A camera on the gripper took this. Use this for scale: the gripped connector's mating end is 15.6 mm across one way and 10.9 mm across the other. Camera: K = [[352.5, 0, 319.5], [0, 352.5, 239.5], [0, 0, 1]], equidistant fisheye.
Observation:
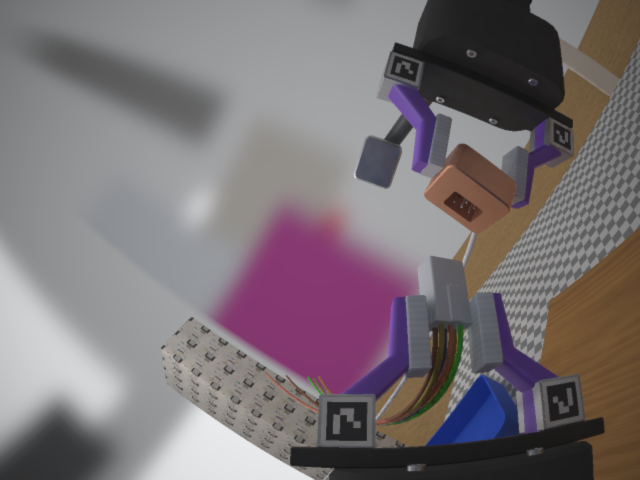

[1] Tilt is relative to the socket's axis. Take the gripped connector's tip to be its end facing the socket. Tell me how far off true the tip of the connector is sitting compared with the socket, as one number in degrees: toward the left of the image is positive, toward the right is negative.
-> 29°
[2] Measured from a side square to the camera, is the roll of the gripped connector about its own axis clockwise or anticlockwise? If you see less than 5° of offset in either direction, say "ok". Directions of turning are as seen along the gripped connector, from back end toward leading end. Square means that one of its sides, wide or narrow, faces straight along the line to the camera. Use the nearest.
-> clockwise
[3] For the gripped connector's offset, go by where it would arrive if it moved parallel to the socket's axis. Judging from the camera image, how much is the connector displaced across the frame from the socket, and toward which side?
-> 1 mm toward the right
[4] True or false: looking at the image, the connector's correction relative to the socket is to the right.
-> False
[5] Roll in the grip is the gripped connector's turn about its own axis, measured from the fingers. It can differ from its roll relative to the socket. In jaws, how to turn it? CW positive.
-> -20°
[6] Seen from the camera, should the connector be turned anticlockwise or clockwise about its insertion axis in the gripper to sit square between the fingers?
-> Anticlockwise
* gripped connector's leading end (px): (439, 264)
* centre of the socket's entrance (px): (462, 207)
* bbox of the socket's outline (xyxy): [442, 190, 484, 222]
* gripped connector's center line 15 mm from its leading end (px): (444, 299)
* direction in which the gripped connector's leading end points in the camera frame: [0.04, -0.84, 0.54]
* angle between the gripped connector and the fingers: 0°
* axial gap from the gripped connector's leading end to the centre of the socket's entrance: 32 mm
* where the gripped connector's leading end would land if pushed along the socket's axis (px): (465, 206)
